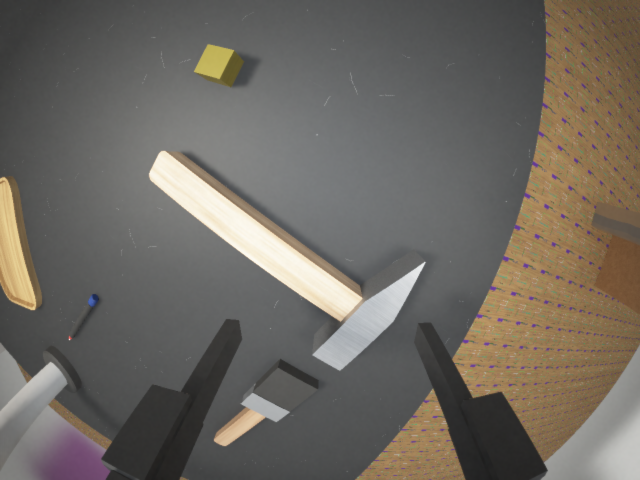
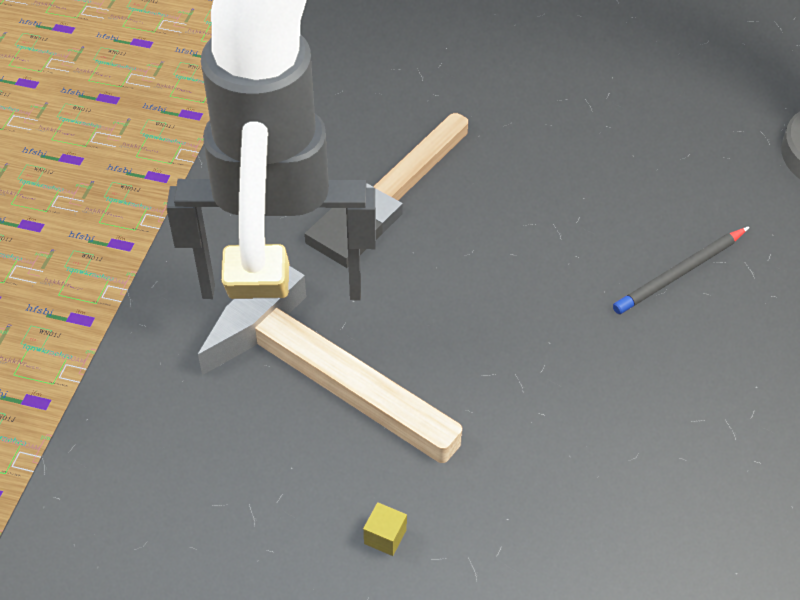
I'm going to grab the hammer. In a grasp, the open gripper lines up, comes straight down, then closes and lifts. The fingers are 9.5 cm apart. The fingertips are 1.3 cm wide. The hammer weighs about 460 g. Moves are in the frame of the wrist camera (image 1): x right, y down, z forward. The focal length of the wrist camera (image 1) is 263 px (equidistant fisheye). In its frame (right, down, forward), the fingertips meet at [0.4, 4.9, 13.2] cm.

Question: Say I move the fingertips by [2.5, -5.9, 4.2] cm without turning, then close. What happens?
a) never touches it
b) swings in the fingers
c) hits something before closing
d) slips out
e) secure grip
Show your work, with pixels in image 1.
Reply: Open fingertips: [293, 225] and [430, 227]
Their height above the table: 0.3 cm
Way in: a finger hits the hammer at [278, 237].
Answer: c

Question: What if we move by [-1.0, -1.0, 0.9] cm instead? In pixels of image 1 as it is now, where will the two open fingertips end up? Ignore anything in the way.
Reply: [227, 307] and [394, 312]

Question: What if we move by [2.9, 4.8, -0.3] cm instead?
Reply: [295, 407] and [450, 399]

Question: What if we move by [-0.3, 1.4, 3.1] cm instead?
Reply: [250, 333] and [393, 336]

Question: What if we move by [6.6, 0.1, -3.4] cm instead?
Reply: [376, 359] and [545, 336]

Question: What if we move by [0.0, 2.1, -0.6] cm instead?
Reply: [240, 367] and [415, 370]

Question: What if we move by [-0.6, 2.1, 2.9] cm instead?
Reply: [247, 343] and [389, 347]

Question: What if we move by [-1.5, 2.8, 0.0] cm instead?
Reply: [220, 370] and [385, 379]
